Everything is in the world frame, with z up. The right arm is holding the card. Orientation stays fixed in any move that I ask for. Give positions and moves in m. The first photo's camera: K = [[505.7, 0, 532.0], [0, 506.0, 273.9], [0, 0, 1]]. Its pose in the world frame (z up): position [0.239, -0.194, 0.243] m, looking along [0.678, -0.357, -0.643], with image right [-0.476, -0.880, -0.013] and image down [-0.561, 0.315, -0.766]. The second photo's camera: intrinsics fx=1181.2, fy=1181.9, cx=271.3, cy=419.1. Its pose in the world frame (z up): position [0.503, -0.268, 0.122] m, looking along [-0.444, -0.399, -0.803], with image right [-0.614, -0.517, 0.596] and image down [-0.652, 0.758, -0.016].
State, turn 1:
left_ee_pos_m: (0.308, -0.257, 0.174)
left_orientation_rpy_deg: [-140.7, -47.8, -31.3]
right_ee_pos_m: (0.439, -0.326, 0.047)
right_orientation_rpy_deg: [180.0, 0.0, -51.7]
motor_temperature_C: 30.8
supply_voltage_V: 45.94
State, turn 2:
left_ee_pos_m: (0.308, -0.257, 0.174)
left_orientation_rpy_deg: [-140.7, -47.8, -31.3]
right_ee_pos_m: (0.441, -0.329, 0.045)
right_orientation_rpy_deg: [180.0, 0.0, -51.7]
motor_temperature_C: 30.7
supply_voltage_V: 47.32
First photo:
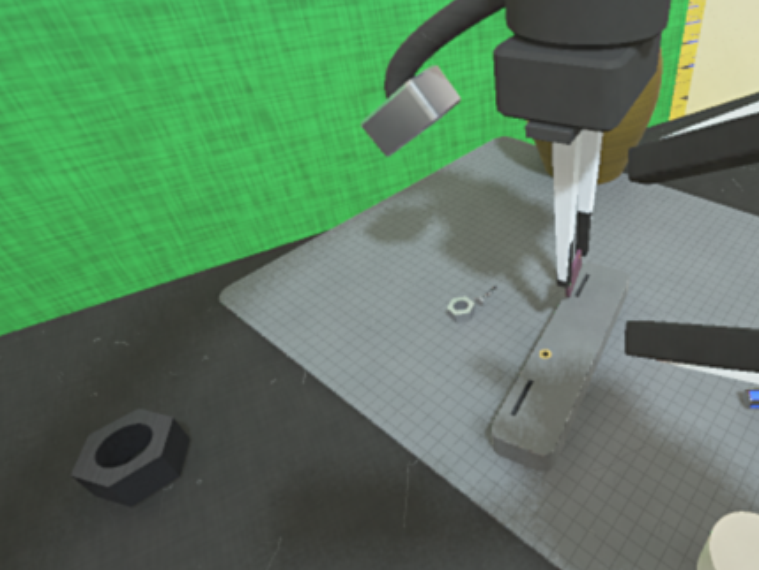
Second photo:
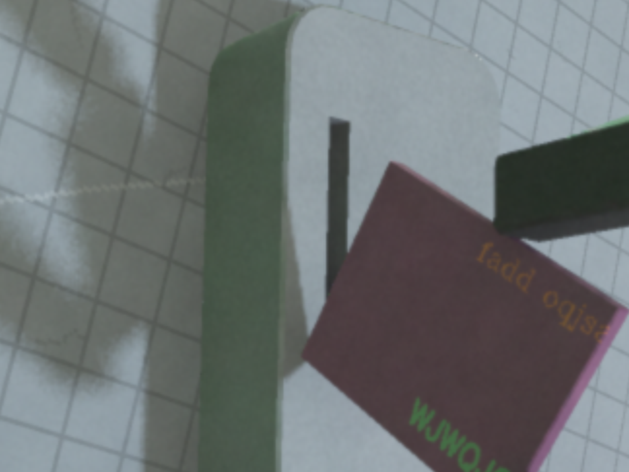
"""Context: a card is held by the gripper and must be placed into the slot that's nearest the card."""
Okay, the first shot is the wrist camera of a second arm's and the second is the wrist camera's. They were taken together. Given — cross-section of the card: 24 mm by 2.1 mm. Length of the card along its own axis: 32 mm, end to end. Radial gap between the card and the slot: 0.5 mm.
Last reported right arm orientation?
[180.0, 0.0, -51.7]
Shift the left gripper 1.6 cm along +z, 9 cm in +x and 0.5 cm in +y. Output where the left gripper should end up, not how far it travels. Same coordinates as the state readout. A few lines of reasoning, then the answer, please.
Now at (0.308, -0.257, 0.174)
Move by (0.090, 0.005, 0.016)
x: 0.308 + 0.090 = 0.398
y: -0.257 + 0.005 = -0.252
z: 0.174 + 0.016 = 0.190
So: (0.398, -0.252, 0.190)
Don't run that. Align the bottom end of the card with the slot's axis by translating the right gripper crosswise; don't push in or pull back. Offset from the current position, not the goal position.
(0.000, -0.007, 0.000)
